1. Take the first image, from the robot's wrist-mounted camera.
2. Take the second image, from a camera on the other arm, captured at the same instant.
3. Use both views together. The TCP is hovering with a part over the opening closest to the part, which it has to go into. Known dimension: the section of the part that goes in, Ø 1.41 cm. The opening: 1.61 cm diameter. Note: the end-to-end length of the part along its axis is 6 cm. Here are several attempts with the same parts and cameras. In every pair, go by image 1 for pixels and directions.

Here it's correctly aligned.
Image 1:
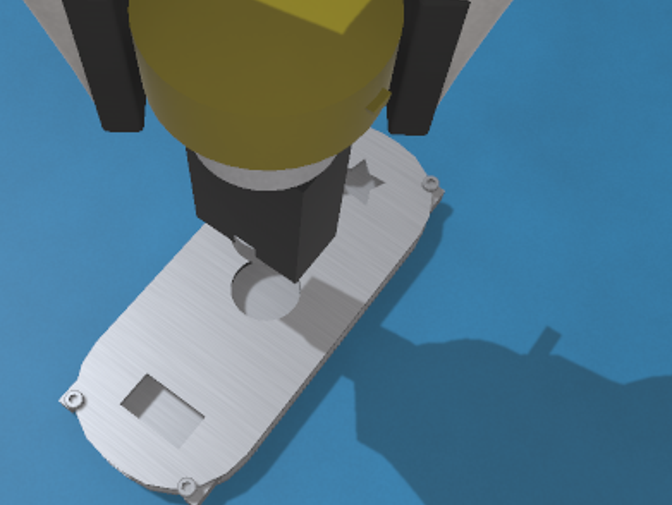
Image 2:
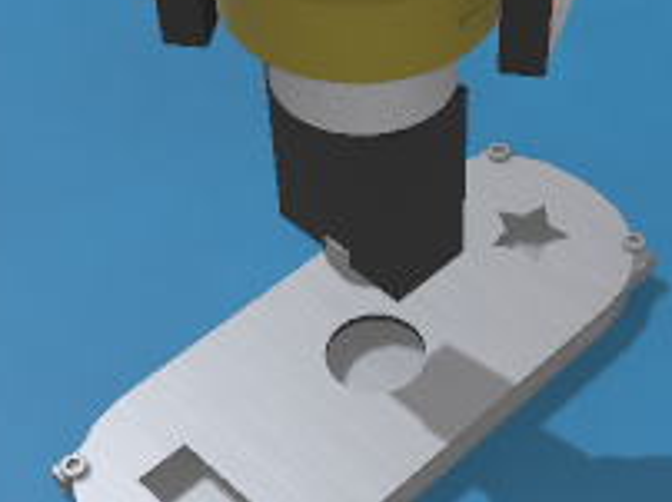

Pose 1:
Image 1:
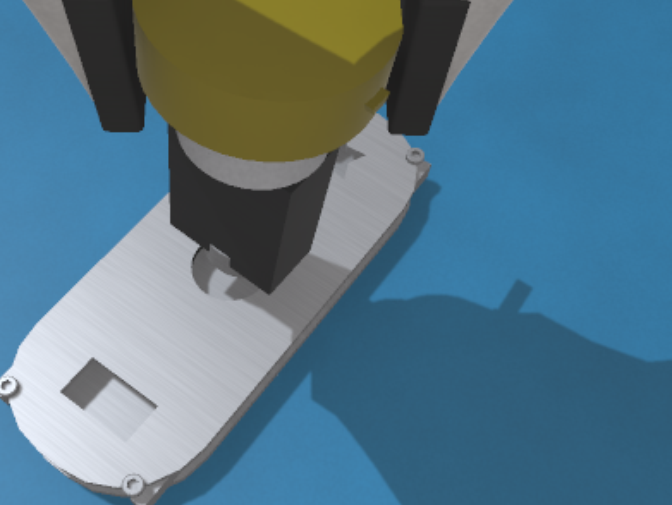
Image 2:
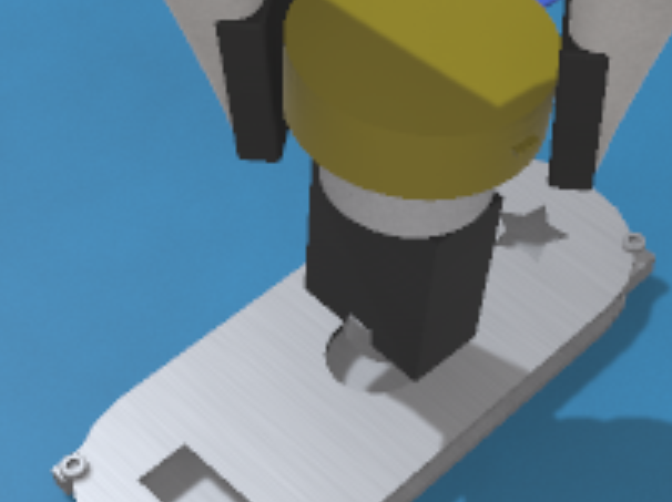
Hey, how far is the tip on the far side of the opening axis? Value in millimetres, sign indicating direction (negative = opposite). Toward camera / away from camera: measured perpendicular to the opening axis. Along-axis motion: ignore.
+0.4
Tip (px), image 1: x=238, y=253
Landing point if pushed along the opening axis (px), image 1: x=239, y=264
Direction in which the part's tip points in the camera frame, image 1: [-0.12, 0.42, 0.90]
